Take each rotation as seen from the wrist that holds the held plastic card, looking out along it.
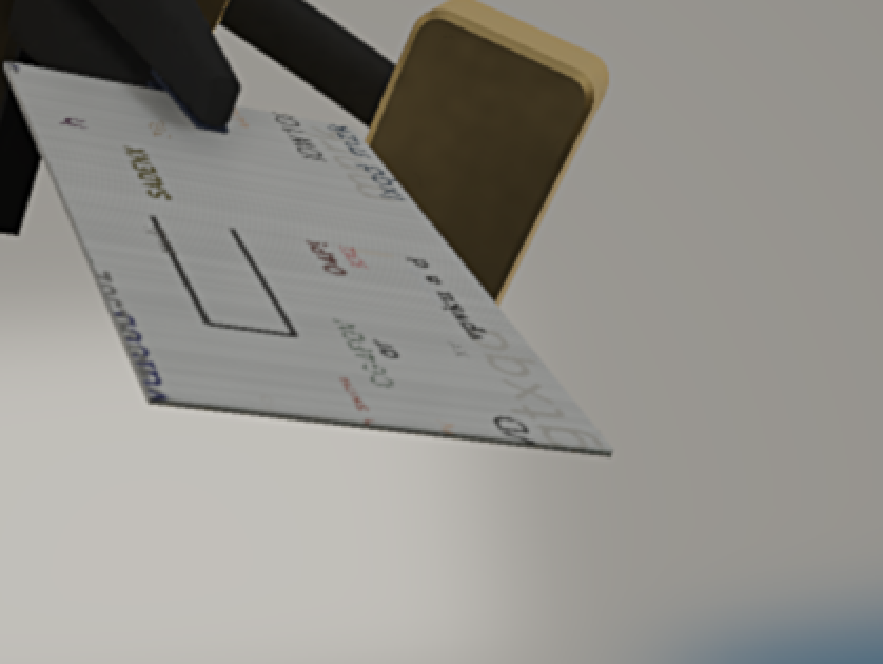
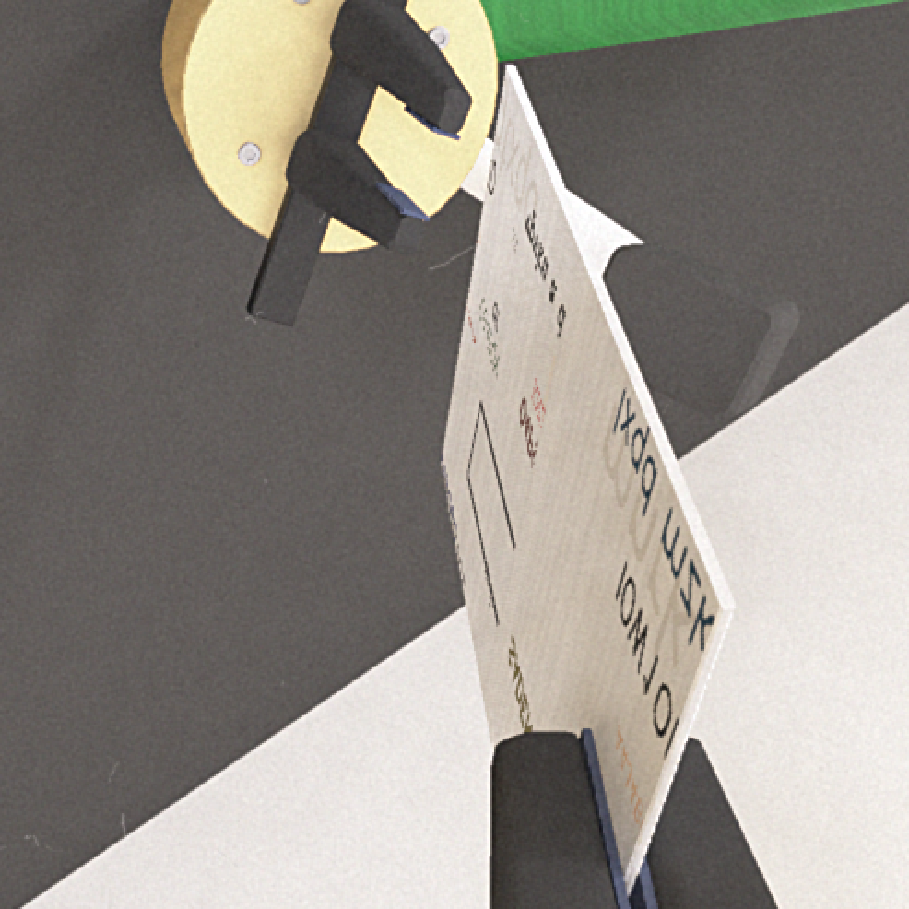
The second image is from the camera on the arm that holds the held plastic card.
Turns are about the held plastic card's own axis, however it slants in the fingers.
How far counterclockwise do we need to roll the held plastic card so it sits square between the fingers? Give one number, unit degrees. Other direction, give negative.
2.7
